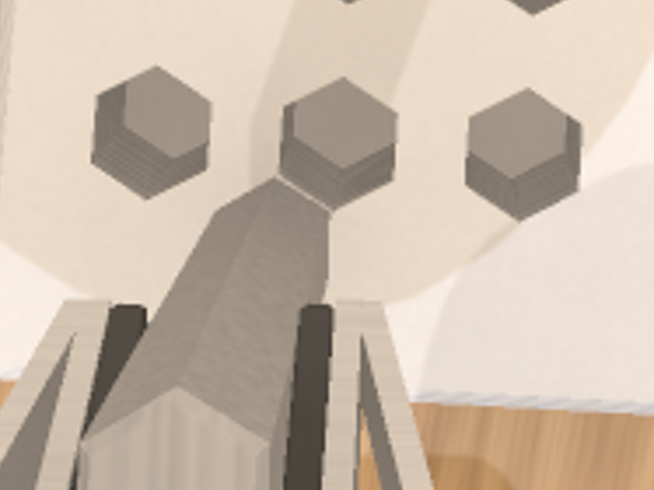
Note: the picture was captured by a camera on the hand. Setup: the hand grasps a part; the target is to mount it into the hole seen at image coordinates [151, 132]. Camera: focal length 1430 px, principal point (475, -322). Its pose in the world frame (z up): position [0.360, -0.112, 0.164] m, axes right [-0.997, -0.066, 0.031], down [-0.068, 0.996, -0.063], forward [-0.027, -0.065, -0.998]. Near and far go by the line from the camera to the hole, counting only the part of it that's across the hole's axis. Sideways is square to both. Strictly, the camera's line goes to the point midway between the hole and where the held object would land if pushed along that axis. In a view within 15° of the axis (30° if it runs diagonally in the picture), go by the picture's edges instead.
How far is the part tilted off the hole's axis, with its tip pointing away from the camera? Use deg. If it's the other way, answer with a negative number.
3
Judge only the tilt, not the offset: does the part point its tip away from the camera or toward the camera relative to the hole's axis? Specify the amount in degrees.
3° away
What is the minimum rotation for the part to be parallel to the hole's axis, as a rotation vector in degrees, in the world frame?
[-4, 0, 0]
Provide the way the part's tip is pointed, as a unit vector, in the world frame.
[0.00, 0.06, -1.00]
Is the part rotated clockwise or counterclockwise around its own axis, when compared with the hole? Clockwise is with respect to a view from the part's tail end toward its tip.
counterclockwise
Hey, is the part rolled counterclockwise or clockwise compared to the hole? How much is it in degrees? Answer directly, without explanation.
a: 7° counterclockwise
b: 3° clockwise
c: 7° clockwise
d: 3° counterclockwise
d
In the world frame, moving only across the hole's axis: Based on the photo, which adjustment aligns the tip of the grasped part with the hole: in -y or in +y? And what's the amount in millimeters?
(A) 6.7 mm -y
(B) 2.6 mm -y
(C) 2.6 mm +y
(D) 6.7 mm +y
A
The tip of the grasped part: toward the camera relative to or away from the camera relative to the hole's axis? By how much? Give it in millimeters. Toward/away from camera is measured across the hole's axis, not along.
2.0 mm away
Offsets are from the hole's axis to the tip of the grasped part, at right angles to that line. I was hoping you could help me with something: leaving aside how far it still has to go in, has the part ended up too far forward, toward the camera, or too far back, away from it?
back
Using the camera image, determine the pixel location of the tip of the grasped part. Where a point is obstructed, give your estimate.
(272, 242)
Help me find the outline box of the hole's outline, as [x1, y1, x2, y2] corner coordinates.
[91, 68, 211, 196]
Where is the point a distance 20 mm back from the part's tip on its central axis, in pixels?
(239, 328)
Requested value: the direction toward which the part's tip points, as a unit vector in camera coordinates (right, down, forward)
[-0.04, 0.13, 0.99]
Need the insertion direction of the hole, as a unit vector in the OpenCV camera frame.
[-0.03, 0.06, 1.00]
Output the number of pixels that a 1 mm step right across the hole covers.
12.9
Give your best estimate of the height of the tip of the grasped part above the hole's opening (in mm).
3.4
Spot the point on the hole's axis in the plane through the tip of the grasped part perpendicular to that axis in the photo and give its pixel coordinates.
(142, 144)
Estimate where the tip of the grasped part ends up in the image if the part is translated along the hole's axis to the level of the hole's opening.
(277, 228)
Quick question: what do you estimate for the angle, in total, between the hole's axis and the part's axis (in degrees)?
4
